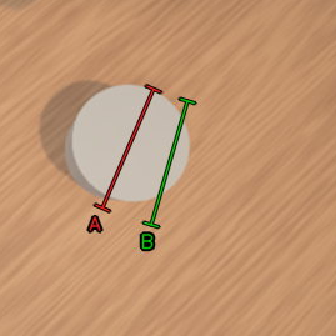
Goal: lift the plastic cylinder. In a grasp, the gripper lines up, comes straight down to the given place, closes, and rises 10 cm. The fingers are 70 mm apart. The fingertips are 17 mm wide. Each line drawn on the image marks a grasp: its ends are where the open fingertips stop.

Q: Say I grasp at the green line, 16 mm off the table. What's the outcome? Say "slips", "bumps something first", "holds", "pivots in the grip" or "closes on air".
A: slips
